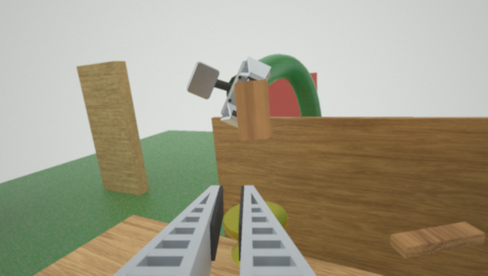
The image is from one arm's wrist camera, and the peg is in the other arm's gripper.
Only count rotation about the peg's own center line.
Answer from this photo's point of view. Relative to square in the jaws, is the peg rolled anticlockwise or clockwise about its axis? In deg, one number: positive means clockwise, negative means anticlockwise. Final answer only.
-28.8
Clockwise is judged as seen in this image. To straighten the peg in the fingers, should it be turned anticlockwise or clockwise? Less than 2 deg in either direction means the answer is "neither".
Clockwise
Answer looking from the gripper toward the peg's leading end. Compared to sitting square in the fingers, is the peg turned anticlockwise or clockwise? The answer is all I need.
Clockwise
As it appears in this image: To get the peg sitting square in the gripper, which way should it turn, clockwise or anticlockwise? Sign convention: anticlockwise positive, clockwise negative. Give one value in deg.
-28.8
